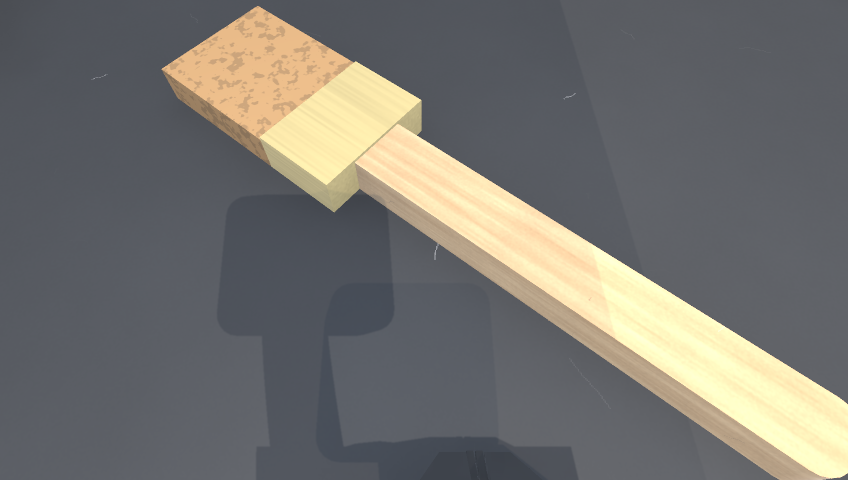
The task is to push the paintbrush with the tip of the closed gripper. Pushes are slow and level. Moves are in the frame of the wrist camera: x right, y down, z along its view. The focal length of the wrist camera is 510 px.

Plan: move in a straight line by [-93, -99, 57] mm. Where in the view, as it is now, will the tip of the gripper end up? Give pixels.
[166, 83]

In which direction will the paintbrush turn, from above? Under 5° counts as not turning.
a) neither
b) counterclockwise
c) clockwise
a

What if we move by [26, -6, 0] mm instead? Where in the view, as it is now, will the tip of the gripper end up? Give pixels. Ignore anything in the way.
[598, 442]
